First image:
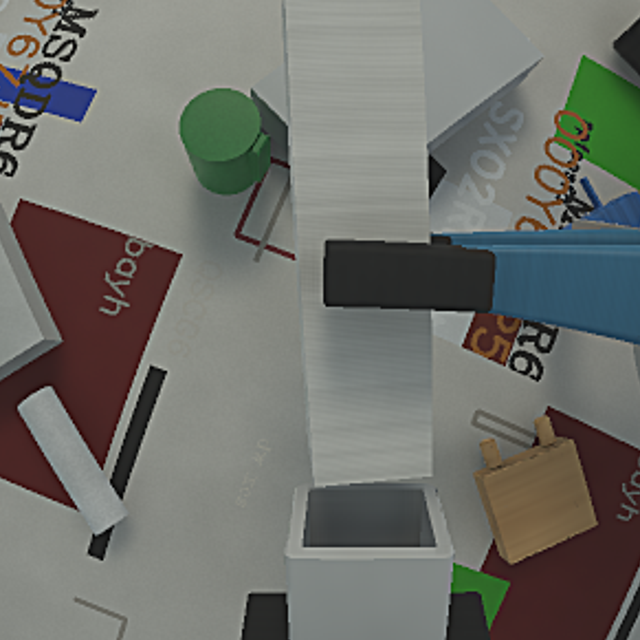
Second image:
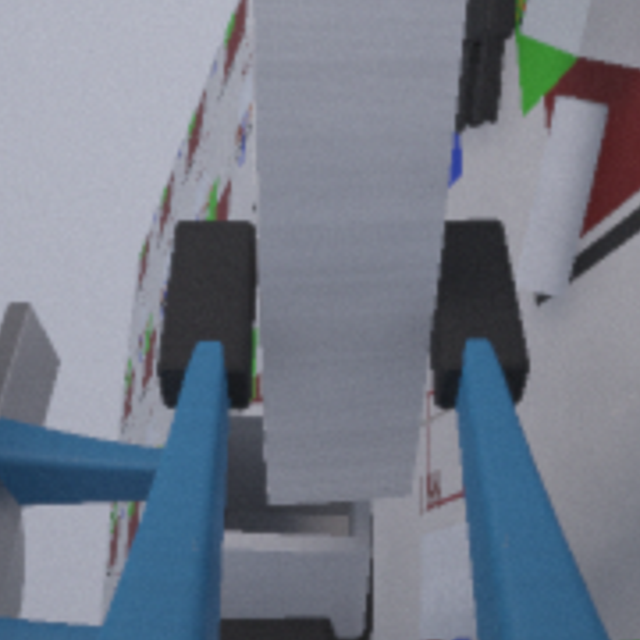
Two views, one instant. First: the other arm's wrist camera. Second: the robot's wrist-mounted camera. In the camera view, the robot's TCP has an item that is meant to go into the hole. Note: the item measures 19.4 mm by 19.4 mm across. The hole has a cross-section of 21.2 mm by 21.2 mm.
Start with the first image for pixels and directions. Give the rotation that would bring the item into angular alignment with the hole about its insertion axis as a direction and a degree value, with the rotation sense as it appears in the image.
clockwise 6 deg
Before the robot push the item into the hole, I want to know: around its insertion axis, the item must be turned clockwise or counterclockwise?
Clockwise
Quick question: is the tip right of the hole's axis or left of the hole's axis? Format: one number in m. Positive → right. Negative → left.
-0.0005
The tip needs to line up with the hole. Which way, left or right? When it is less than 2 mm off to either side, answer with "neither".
neither
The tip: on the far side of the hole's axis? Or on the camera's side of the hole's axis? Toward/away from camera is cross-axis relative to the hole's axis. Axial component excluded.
Far side
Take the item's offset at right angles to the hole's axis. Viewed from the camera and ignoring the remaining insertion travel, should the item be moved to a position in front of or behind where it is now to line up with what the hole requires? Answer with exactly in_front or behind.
in_front
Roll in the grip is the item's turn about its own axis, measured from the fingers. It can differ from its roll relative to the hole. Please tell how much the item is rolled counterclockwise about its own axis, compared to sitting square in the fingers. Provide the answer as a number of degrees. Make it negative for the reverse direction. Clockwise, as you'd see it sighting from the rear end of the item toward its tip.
4
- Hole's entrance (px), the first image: [367, 515]
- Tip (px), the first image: [365, 458]
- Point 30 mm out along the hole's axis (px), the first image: [370, 341]
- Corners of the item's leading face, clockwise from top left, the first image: [308, 443], [409, 435], [432, 476], [314, 486]
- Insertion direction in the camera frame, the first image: [0.00, 0.92, 0.39]
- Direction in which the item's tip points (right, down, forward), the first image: [0.05, 0.92, 0.39]
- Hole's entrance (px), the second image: [281, 473]
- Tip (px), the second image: [333, 446]
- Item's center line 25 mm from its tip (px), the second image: [338, 328]
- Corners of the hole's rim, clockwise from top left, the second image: [216, 413], [354, 418], [353, 536], [202, 529]
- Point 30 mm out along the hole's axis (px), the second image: [277, 345]
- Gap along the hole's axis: 0.0073 m
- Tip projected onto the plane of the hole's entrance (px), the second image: [332, 473]
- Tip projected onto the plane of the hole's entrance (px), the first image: [365, 496]
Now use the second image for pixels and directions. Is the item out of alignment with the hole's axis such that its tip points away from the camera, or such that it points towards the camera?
Towards
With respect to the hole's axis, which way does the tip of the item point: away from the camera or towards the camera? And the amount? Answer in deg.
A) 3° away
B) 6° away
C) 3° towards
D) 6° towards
C
